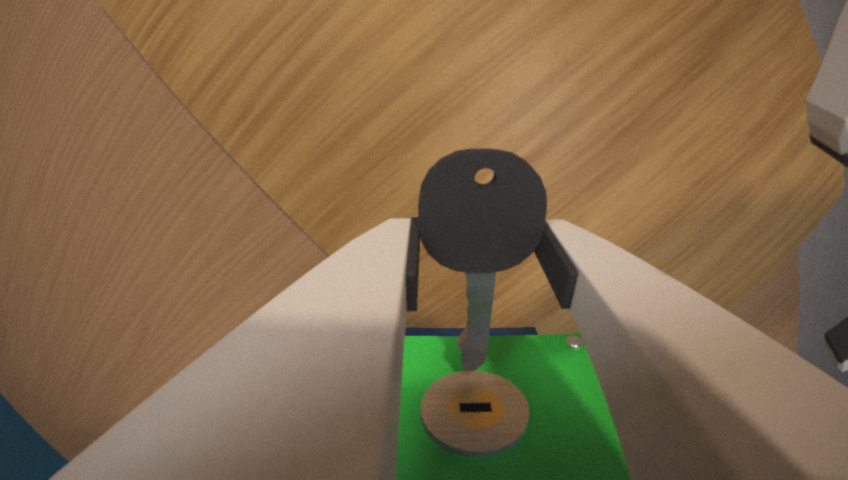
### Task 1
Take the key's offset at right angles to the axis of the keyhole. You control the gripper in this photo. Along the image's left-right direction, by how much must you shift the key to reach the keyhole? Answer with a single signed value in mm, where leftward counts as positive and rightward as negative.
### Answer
-3 mm
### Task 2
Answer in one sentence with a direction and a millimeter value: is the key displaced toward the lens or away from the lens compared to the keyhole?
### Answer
It is displaced 10 mm away from the lens.
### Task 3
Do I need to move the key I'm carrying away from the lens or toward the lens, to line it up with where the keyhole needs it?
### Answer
I need to move it toward the lens.
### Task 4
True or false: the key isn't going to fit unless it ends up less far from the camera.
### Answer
True
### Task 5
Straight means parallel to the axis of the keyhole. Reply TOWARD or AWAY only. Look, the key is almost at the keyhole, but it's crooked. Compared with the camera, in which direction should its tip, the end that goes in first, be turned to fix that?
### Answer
TOWARD
